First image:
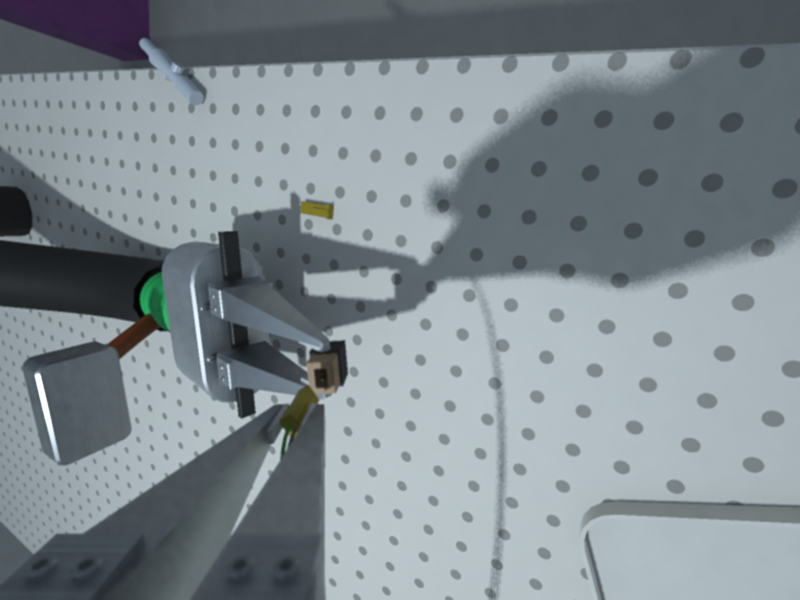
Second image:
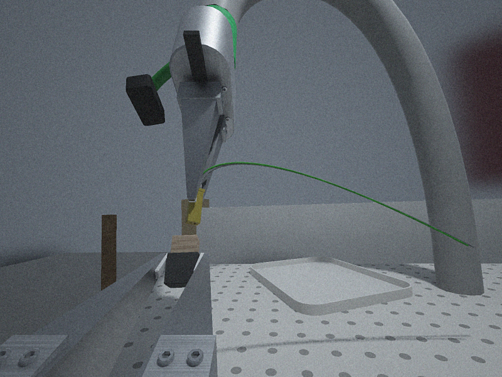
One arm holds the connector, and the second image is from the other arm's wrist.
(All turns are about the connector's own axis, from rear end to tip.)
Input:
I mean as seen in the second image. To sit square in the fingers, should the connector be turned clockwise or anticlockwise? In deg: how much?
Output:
anticlockwise, 32°
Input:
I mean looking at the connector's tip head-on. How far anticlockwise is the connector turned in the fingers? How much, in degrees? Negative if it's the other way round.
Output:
-32
